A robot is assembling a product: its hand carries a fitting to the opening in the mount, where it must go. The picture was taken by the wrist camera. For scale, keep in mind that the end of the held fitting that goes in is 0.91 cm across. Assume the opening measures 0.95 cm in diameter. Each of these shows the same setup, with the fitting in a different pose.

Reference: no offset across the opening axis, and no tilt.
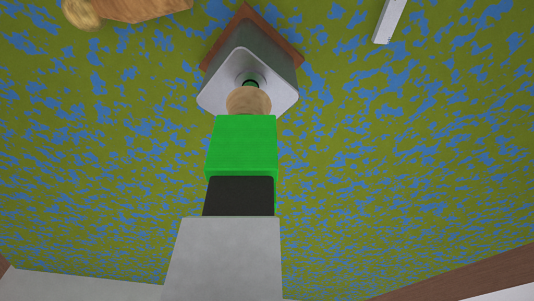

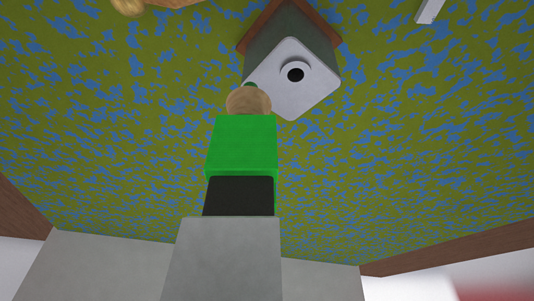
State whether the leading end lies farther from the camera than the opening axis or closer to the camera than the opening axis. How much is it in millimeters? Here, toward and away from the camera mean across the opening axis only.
Farther, 1.1 mm
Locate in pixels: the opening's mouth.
(295, 75)
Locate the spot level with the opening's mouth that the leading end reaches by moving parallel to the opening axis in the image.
(251, 76)
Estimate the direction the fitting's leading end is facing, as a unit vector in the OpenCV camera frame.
[0.00, -0.71, 0.70]

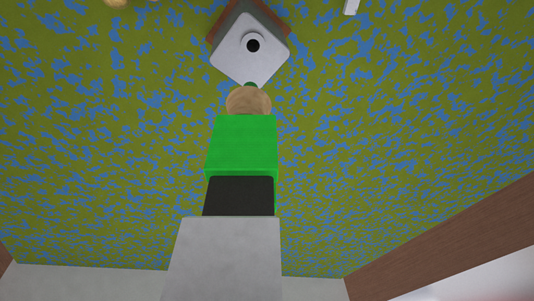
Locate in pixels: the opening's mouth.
(253, 45)
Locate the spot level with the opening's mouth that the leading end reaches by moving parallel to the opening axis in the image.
(247, 46)
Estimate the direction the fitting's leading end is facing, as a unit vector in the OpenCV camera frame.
[0.00, -0.71, 0.70]

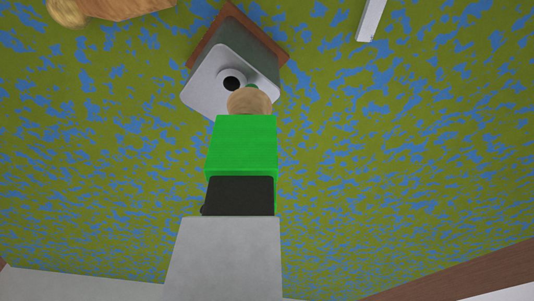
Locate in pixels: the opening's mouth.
(231, 83)
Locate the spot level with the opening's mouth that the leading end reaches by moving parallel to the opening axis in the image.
(251, 85)
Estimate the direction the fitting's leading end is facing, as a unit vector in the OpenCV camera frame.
[0.01, -0.70, 0.72]

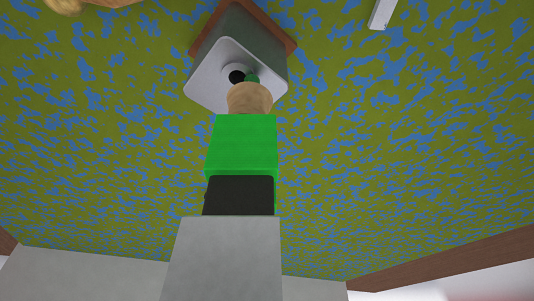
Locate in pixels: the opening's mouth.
(237, 78)
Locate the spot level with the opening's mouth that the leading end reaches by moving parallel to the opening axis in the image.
(252, 79)
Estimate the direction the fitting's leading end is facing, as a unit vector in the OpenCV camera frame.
[0.03, -0.78, 0.63]

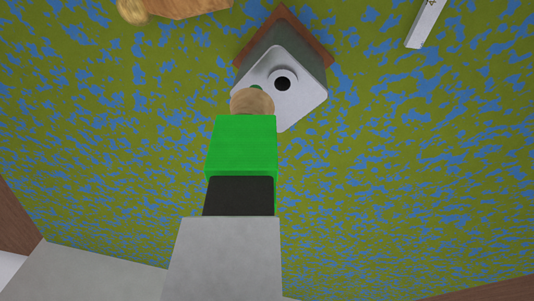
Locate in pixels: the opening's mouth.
(282, 83)
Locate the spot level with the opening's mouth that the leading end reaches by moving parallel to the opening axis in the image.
(257, 81)
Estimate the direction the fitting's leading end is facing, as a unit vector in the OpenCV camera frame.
[0.07, -0.68, 0.73]

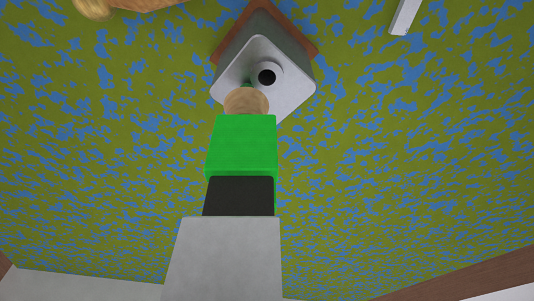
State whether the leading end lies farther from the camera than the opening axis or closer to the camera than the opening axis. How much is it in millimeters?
Farther, 8.4 mm
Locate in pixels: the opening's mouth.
(267, 77)
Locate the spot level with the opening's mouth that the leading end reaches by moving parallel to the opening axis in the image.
(246, 89)
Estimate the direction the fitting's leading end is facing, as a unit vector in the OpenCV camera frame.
[-0.05, -0.70, 0.71]

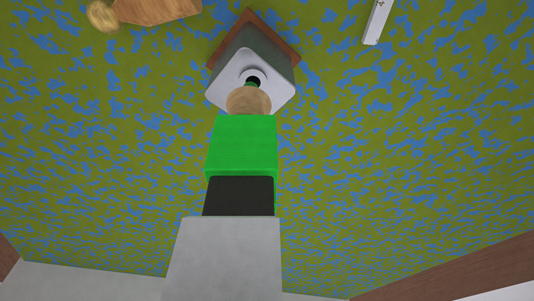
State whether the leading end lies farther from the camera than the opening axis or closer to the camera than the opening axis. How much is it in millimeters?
Closer, 8.1 mm
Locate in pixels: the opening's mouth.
(253, 82)
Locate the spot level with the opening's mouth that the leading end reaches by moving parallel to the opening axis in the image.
(252, 71)
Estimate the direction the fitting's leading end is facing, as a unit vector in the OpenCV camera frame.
[0.00, -0.71, 0.70]
